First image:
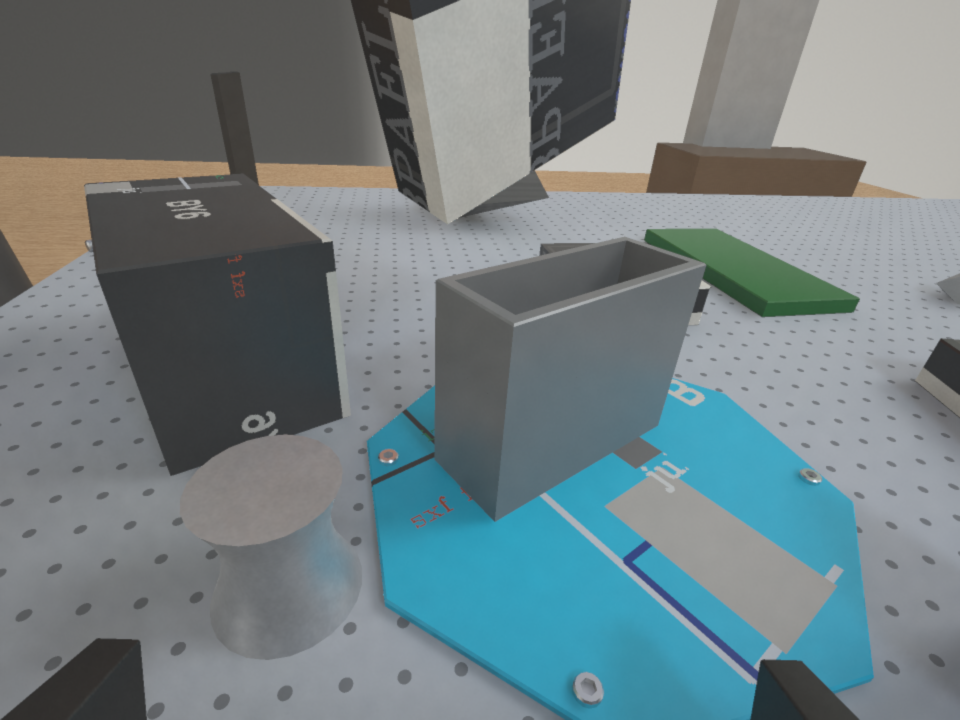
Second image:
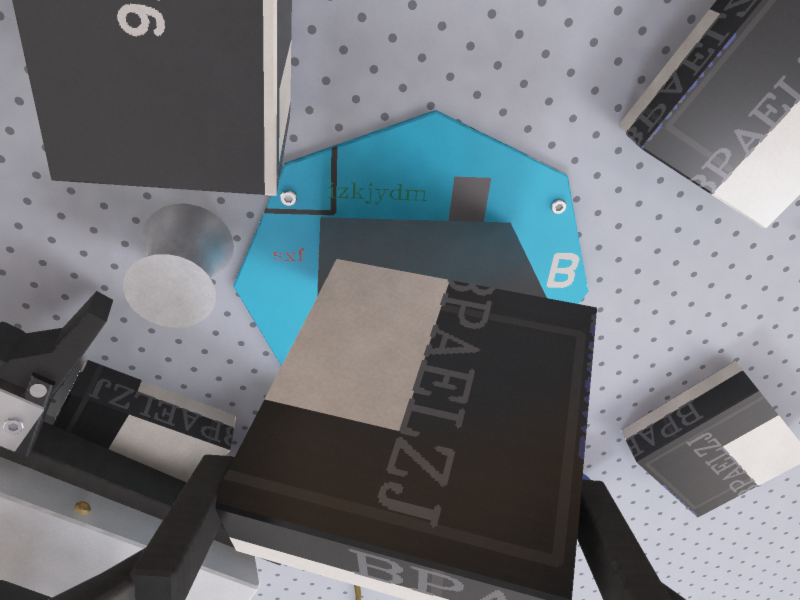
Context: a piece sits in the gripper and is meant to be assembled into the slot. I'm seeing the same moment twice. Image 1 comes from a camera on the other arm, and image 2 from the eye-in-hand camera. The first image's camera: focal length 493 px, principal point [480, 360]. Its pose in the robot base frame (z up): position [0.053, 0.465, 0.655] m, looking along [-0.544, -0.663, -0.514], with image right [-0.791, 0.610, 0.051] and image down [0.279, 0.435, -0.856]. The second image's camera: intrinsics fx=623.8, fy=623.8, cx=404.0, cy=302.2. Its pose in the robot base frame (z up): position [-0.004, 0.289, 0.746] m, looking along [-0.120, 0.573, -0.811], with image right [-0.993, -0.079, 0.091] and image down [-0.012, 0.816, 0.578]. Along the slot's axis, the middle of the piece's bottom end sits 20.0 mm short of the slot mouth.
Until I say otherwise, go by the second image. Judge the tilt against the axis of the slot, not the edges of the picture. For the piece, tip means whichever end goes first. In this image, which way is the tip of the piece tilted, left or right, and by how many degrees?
Right, 22 degrees
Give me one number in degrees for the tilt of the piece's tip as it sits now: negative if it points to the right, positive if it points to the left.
-22°
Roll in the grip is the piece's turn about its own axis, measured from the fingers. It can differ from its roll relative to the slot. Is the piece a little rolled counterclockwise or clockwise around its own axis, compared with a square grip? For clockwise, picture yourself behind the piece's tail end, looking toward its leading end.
counterclockwise
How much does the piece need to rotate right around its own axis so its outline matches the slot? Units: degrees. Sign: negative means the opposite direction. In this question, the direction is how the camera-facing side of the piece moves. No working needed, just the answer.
4
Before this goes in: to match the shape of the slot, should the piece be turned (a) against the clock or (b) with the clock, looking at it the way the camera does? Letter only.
b
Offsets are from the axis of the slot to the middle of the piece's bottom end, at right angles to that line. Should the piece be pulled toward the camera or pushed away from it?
pushed
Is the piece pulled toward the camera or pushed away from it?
pulled
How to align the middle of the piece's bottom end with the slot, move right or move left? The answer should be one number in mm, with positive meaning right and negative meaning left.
-8.6
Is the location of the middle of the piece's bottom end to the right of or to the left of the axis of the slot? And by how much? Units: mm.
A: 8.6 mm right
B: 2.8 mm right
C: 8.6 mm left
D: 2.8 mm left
A
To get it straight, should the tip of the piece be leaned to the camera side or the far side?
Lean it 7° to the far side.
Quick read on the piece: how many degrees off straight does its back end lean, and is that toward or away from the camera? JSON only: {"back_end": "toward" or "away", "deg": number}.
{"back_end": "away", "deg": 7}
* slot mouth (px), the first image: [581, 270]
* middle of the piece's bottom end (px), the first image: [511, 156]
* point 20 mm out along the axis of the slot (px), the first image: [596, 178]
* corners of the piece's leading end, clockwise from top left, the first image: [403, 193], [562, 103], [610, 122], [448, 224]
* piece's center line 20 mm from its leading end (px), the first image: [508, 69]
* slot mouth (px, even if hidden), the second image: [432, 348]
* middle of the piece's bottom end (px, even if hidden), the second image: [459, 309]
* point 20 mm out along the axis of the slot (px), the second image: [443, 399]
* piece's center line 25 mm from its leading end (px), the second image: [433, 399]
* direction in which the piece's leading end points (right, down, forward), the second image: [0.27, -0.70, 0.66]
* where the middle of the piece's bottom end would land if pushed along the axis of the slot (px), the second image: [446, 261]
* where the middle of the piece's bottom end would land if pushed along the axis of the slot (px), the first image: [505, 237]
